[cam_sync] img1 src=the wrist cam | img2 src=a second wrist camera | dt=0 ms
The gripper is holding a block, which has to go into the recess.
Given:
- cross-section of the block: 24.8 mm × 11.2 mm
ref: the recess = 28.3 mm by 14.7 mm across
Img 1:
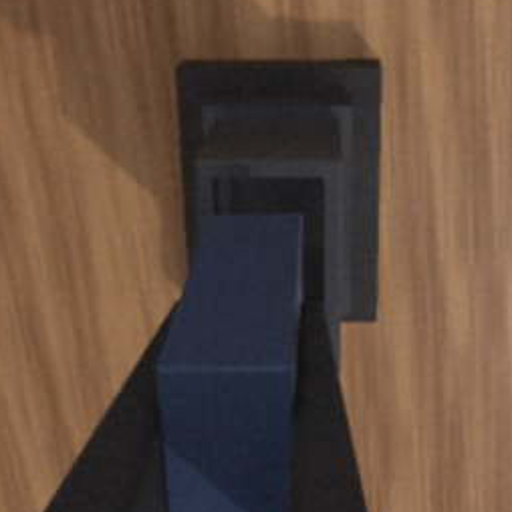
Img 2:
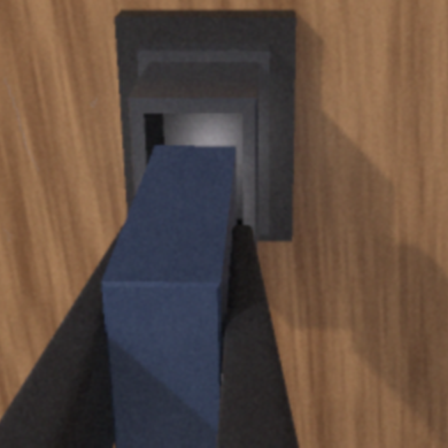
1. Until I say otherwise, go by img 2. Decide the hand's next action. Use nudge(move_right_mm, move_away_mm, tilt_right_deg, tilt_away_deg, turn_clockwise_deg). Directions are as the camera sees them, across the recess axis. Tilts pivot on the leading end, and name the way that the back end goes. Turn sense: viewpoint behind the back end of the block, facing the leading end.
nudge(-1.0, 0.3, 1, 0, 0)
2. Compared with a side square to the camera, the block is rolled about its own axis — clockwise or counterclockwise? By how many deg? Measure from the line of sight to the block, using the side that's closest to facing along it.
Counterclockwise, 11 degrees
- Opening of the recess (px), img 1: (270, 273)
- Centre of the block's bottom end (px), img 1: (258, 302)
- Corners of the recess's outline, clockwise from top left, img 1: (212, 177), (324, 176), (324, 362), (221, 363)
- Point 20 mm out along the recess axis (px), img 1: (255, 374)
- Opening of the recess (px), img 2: (195, 198)
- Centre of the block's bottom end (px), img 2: (198, 223)
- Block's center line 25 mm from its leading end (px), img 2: (170, 365)
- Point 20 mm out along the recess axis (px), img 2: (178, 287)
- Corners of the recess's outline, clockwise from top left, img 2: (143, 113), (242, 113), (243, 277), (152, 276)
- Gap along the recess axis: 7 mm
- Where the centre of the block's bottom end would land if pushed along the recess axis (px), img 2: (202, 197)
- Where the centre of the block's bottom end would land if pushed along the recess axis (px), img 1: (262, 274)
